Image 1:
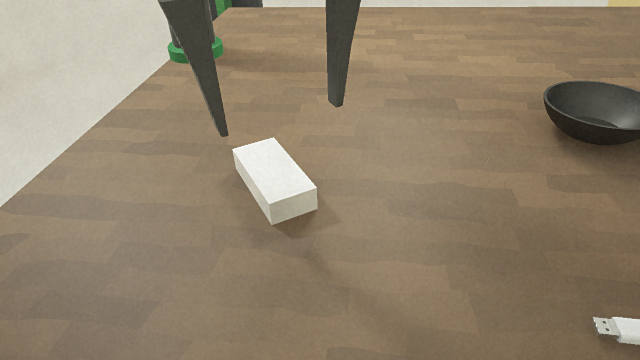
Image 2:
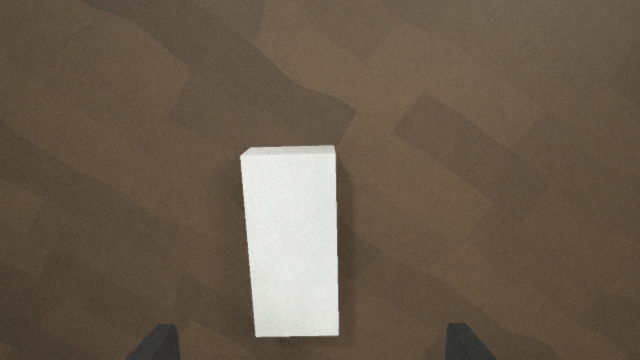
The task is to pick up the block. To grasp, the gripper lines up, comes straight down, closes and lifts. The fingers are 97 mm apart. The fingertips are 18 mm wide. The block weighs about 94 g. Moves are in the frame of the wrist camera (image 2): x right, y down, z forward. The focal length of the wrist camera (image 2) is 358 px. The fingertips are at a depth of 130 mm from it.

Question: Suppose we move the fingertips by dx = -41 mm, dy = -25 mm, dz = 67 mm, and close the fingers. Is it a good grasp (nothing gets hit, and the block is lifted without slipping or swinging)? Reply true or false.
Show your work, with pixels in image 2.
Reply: Open fingertips: (151, 241) and (327, 240)
Their height above the table: 7 mm
Way in: a finger hits the block at (328, 267).
Answer: false
